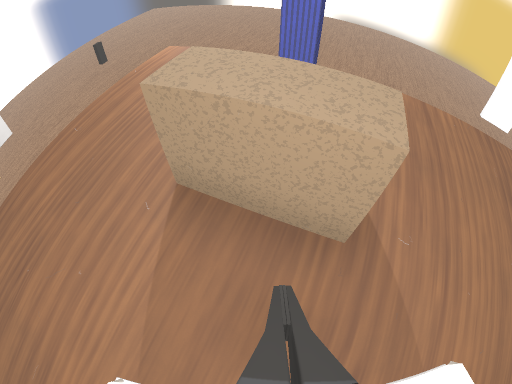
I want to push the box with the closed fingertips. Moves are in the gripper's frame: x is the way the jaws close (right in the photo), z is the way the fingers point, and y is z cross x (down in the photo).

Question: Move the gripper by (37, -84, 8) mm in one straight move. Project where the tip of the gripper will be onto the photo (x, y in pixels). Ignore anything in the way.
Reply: (364, 139)

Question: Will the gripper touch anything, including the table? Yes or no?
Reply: Yes
